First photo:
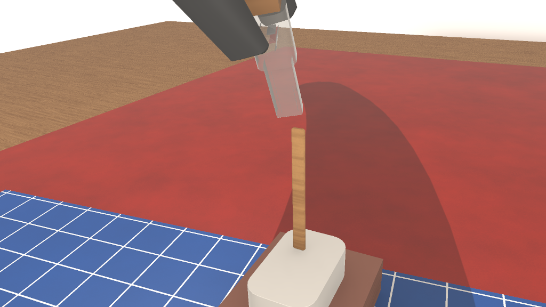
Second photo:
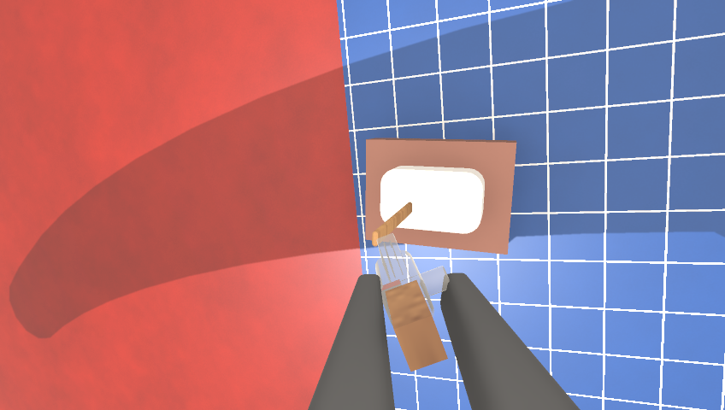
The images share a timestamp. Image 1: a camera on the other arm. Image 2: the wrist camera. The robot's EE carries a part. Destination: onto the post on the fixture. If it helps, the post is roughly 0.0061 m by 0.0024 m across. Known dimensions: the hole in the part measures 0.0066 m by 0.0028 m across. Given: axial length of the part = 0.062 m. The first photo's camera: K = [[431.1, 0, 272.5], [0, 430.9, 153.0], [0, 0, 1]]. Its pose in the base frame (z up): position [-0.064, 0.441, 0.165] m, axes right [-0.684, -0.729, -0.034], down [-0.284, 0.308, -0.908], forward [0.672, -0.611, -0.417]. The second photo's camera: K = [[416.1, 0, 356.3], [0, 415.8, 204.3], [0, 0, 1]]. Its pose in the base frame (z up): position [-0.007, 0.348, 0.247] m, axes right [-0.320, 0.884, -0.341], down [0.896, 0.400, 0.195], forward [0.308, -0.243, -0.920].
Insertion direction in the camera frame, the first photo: [0.03, 0.91, 0.42]
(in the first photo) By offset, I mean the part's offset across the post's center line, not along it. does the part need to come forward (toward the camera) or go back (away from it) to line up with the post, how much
back, 8 mm
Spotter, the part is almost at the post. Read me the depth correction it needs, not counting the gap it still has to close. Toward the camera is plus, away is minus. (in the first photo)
-8 mm
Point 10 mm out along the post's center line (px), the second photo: (366, 246)
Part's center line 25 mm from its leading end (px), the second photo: (398, 275)
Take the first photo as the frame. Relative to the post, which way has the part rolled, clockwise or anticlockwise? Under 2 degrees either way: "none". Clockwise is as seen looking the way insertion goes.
Anticlockwise
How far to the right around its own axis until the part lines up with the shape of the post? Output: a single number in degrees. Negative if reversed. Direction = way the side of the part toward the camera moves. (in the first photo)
-21
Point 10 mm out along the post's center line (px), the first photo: (297, 105)
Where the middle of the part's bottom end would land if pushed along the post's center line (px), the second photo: (396, 240)
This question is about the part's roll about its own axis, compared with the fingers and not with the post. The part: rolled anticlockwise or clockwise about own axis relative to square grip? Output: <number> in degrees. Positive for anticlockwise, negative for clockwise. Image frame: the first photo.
+21
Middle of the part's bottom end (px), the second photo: (389, 248)
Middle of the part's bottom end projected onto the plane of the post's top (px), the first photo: (290, 136)
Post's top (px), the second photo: (374, 239)
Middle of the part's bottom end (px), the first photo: (290, 111)
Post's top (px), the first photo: (298, 128)
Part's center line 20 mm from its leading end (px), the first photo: (279, 68)
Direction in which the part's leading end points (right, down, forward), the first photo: [0.22, 0.70, 0.68]
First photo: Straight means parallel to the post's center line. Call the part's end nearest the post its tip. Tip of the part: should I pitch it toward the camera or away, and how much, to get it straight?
Toward, 20°
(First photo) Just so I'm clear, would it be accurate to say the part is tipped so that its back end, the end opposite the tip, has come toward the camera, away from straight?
Yes
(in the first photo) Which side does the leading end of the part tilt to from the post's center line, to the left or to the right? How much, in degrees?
Right, 10 degrees
